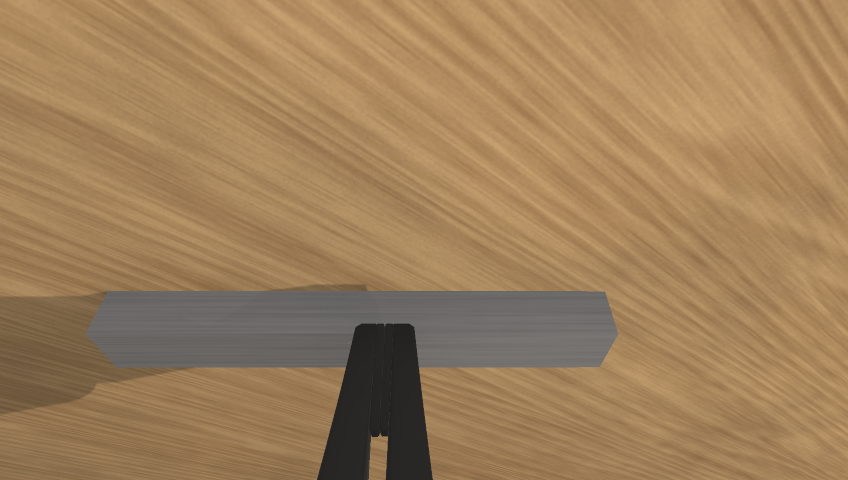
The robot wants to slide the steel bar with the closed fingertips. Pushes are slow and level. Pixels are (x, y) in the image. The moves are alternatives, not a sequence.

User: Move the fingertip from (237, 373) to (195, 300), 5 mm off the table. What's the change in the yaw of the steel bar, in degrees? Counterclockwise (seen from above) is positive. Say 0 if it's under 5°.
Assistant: -17

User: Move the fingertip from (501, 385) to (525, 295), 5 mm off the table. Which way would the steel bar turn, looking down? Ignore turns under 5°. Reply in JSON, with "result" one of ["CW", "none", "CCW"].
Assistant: {"result": "CCW"}

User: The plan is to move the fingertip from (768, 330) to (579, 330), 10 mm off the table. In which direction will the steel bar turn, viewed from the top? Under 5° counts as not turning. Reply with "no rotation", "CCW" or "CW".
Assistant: no rotation

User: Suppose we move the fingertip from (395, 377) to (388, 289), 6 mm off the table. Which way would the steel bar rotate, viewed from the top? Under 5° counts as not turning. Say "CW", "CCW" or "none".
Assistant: CCW

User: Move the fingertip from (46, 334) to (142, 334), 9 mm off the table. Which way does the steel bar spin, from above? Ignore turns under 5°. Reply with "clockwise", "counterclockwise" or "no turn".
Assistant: no turn

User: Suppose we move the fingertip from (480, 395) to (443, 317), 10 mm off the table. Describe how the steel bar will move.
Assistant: It slides, and turns counterclockwise by about 15° (seen from above).

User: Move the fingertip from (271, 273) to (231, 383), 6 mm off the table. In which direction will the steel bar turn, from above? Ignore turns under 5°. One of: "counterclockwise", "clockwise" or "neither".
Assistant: counterclockwise
